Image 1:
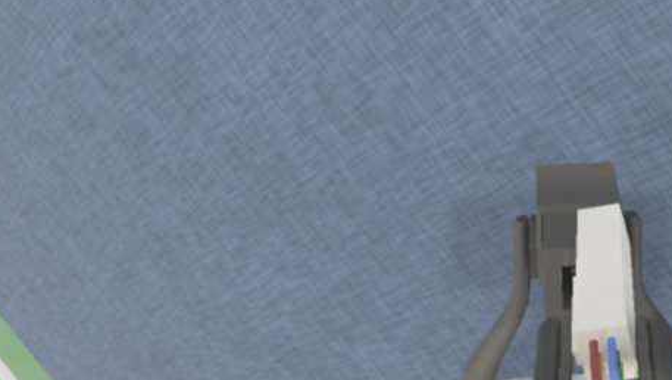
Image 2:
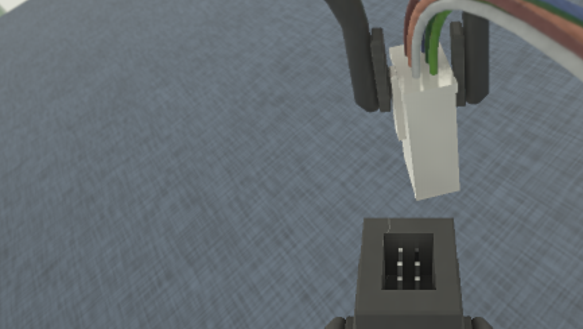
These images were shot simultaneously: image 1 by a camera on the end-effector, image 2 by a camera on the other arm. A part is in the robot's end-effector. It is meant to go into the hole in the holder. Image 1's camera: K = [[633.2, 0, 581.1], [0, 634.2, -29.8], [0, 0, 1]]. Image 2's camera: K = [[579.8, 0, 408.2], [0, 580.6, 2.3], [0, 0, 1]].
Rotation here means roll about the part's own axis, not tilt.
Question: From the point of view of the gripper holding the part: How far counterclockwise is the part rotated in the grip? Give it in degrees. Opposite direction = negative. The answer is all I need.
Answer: 11
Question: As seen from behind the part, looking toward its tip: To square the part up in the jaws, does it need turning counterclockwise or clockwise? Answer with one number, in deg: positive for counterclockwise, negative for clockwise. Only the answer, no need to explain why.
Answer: -11
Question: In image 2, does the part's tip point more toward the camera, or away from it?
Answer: away
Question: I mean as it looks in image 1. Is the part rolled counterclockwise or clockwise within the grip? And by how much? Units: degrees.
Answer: 11 degrees counterclockwise
